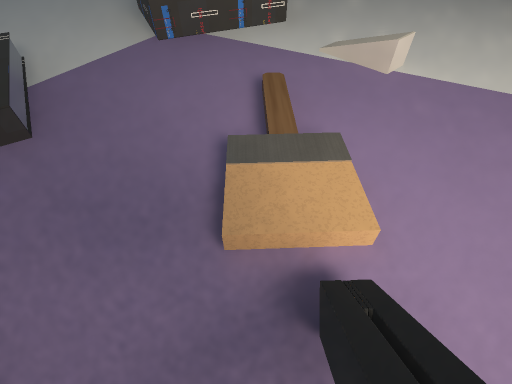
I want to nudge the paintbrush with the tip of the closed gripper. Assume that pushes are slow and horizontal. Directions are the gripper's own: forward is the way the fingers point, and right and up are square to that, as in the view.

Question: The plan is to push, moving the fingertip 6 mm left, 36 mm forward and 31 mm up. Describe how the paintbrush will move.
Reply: It slides along with almost no turn.

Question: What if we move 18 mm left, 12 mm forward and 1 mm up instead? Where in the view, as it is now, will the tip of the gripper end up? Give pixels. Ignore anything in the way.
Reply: (291, 292)

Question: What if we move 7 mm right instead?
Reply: (366, 308)
